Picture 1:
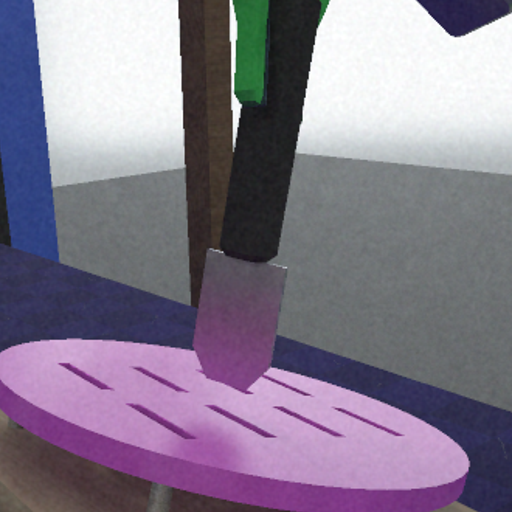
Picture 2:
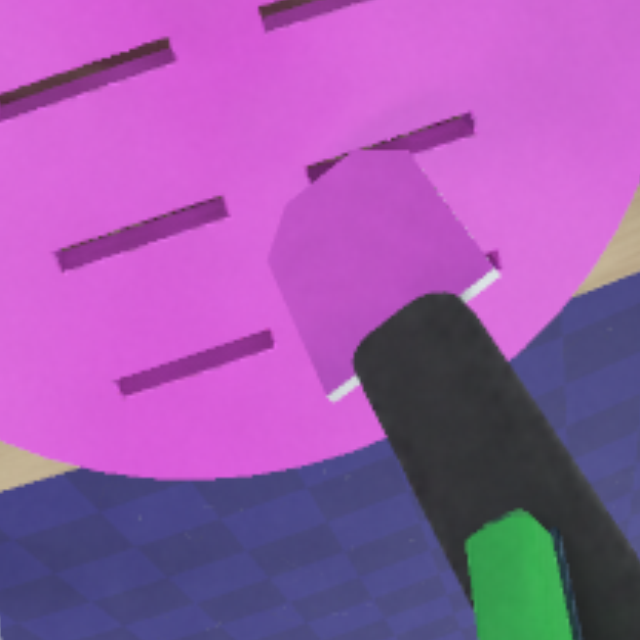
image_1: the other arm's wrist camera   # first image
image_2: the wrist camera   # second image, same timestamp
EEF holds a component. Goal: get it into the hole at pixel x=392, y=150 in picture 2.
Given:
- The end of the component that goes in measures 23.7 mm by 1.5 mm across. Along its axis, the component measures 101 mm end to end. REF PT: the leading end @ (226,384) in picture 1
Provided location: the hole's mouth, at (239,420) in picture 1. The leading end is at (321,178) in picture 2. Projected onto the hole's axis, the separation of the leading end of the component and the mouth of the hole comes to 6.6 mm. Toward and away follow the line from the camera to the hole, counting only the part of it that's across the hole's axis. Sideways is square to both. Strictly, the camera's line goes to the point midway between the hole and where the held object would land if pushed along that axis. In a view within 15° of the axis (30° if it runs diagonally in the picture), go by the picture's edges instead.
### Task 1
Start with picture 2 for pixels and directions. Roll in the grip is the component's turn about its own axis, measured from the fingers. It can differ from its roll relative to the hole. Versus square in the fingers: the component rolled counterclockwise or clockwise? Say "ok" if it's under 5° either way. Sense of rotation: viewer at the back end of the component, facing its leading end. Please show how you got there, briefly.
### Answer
Across its leading end, its midline runs from (286,206) to (356,150)
Square in the fingers, that would run from (286,206) to (356,150)
So it's rolled about 0°
Answer: ok
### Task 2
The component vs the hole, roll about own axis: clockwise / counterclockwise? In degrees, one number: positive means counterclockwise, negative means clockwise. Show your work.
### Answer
Across its leading end, its midline runs from (286,206) to (356,150)
Matched to the hole, that would run from (279,193) to (362,163)
So it's rolled about 23° counterclockwise
Answer: +23
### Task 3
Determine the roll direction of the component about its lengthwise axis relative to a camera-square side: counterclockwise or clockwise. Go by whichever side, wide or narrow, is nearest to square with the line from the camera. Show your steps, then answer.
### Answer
Across its leading end, its midline runs from (286,206) to (356,150)
Square to the camera, that would run from (282,200) to (360,156)
So it's rolled about 11° counterclockwise
Answer: counterclockwise
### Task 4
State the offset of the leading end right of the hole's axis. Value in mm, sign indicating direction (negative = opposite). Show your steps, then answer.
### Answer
Leading end at (321,178), hole at (392,150)
Gap along the axis ≈ 6.6 mm
Pushed straight in, it lands at (311,158)
Its miss has a component of 74.1 px left
Scale that way ≈ 6.87 px/mm
Offset = 74.1 / 6.87 = 10.8 mm
Answer: -10.8
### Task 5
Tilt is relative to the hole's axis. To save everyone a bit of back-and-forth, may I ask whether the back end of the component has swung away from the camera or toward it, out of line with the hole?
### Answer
Away
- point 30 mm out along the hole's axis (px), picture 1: (264,309)
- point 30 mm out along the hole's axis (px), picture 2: (463,252)
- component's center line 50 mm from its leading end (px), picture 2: (465,427)
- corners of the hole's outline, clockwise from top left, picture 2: (305,167), (472,112), (476,134), (312,189)
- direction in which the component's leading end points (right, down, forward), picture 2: [-0.29, -0.50, 0.82]
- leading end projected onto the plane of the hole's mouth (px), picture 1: (221,406)
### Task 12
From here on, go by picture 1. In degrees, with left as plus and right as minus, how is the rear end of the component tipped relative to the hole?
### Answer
+3°
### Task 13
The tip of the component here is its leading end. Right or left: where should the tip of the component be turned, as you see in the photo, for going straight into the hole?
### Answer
left
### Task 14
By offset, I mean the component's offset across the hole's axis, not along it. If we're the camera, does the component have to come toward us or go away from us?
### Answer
toward us
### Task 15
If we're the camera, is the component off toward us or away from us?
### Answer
away from us
